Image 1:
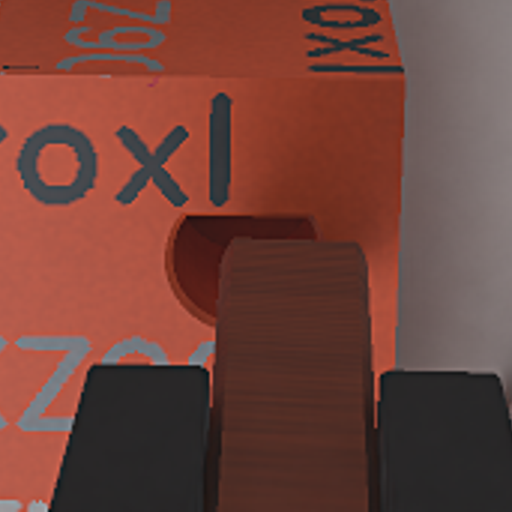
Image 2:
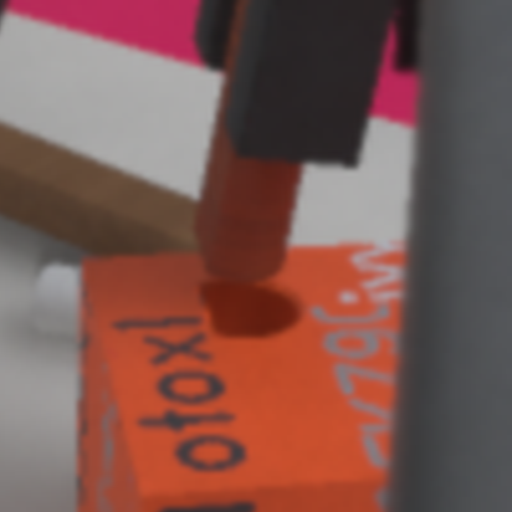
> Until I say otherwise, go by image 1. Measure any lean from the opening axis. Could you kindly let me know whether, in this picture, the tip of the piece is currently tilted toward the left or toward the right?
The tip is tilted toward the right.

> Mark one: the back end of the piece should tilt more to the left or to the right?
right

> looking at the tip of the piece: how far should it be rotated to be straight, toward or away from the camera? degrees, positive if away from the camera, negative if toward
+8°

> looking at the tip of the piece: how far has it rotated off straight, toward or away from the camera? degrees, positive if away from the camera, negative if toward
-8°

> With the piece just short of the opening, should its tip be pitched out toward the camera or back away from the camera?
Back away from the camera

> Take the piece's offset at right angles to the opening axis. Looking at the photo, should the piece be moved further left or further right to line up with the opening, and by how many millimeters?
Further left, 3.9 mm

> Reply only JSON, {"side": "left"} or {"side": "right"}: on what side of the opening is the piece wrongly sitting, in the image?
{"side": "right"}
